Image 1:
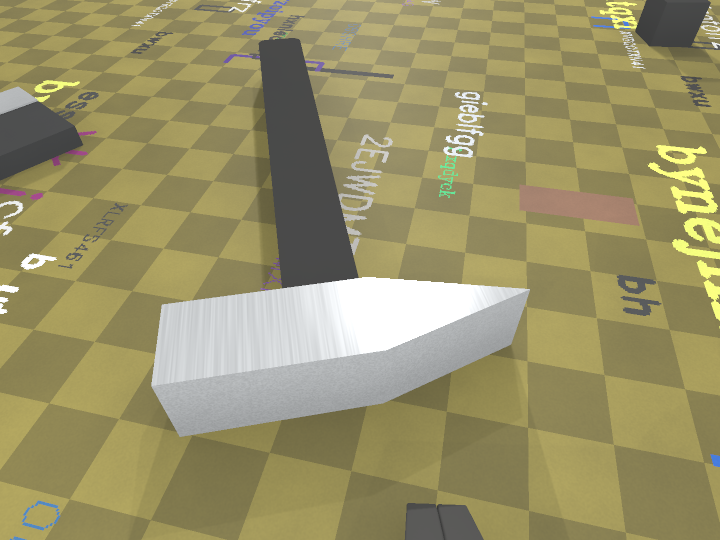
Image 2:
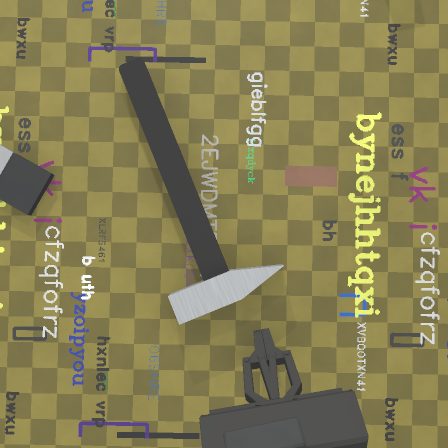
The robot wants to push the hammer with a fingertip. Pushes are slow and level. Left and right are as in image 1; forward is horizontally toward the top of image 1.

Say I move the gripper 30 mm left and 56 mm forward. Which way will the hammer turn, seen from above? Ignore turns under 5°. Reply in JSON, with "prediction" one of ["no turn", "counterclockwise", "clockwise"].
{"prediction": "no turn"}

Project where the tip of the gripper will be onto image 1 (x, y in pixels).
[333, 356]

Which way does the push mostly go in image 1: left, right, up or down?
up

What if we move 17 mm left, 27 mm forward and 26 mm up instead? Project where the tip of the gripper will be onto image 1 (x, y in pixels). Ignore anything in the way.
[373, 388]

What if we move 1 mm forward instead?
[435, 524]

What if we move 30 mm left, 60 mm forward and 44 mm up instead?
[328, 260]

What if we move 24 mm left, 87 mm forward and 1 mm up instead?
[351, 288]
